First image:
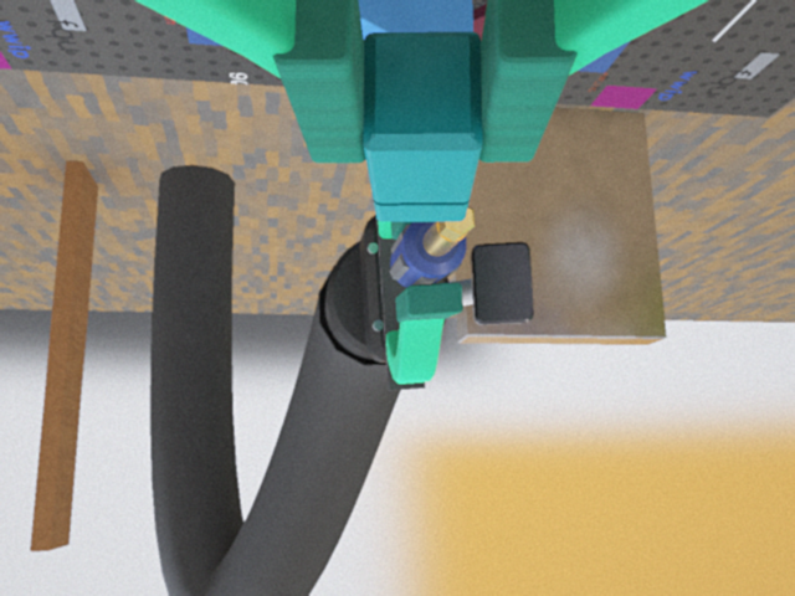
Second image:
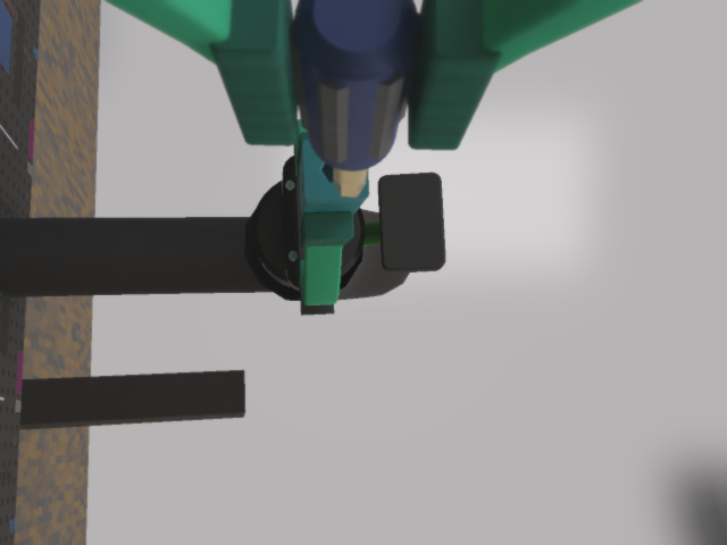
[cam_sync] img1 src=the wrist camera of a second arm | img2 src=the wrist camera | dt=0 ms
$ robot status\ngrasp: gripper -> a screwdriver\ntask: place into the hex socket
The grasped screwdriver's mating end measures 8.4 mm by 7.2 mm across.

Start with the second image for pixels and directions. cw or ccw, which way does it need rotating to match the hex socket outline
ccw
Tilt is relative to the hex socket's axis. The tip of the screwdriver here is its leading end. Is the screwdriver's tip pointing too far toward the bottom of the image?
Yes
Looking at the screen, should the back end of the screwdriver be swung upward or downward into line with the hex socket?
downward
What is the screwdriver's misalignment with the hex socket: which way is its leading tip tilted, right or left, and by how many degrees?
Right, 5 degrees
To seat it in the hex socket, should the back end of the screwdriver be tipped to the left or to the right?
right
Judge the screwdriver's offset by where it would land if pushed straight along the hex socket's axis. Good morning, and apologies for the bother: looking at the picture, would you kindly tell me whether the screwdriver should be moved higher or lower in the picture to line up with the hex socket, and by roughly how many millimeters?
Higher, by 9.7 mm
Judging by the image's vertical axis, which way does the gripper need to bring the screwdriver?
Up
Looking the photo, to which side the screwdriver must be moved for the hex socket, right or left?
Left
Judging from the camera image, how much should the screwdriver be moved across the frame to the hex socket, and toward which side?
1.1 mm toward the left
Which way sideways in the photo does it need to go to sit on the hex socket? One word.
left
